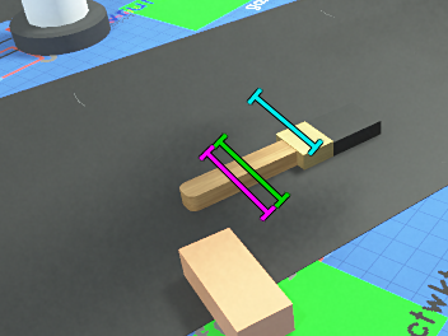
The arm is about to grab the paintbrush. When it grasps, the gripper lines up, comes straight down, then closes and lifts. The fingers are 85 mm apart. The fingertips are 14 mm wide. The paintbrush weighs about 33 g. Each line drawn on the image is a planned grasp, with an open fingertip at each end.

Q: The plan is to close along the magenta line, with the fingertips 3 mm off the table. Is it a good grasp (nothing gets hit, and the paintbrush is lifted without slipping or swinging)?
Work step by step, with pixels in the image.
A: Open fingertips: (206, 152) and (268, 213)
Way in: clear.
The fingers overlap it by 9 mm from their tips.
Width at the pads: 18 mm
Once gripped, the pads press on it head-on.
Weight: about 33 g
Center of mass: (293, 150), 49 mm horizontally from the middle of where it's gripped
The pads can hold that.
Answer: Yes
